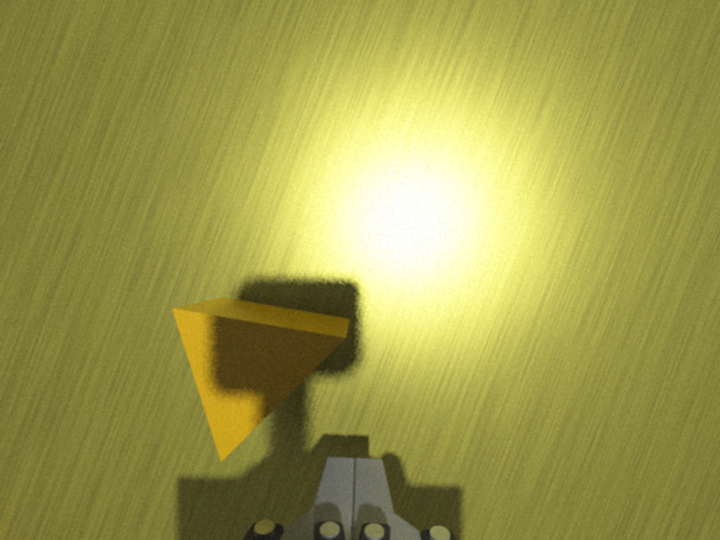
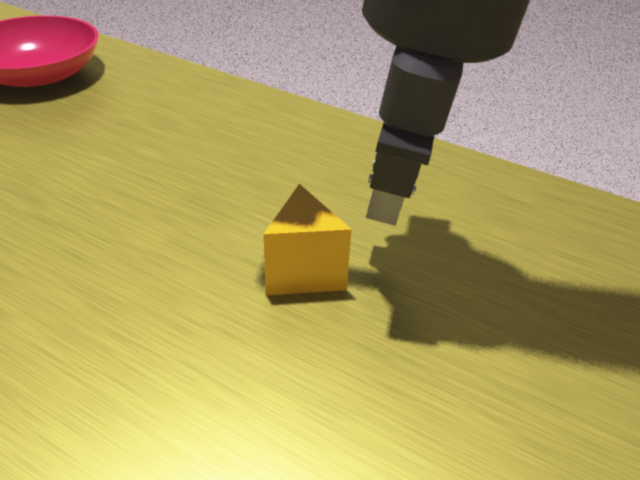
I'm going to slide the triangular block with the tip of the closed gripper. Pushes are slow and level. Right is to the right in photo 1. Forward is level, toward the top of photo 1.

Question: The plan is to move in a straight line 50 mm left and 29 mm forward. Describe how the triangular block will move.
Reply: It slides, and turns clockwise by about 55° (seen from above).

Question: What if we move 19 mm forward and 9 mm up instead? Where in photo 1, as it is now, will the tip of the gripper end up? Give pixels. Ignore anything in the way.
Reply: (353, 436)

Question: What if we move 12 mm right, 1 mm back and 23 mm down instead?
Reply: (388, 455)
